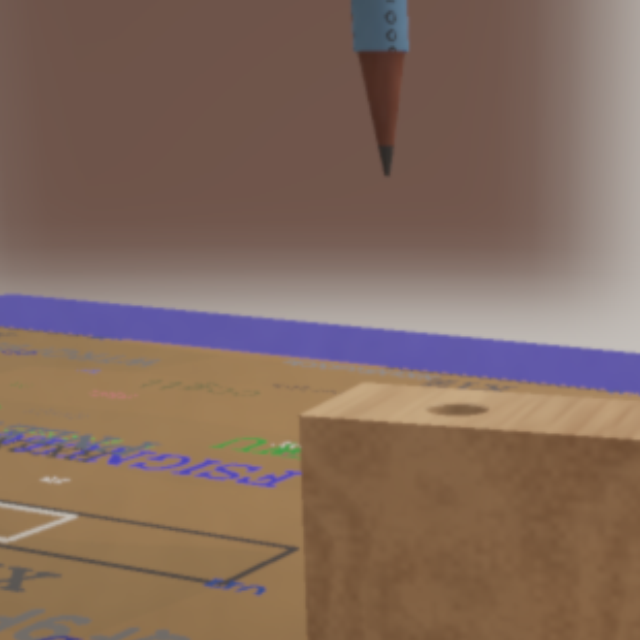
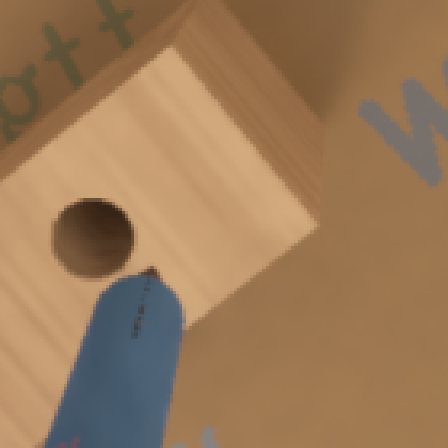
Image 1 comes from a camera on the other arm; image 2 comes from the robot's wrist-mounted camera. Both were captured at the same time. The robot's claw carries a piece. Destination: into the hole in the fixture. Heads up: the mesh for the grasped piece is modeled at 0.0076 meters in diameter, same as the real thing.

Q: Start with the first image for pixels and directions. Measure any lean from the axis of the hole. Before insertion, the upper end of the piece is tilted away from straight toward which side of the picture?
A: Left

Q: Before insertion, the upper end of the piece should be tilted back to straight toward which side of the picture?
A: Right

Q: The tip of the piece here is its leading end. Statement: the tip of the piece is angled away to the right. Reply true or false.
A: true

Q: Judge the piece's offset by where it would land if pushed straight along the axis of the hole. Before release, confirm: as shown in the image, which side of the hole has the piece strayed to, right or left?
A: Left

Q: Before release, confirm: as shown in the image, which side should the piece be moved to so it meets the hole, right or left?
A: Right

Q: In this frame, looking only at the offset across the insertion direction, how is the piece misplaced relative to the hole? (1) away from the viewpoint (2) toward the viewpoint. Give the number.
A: 1
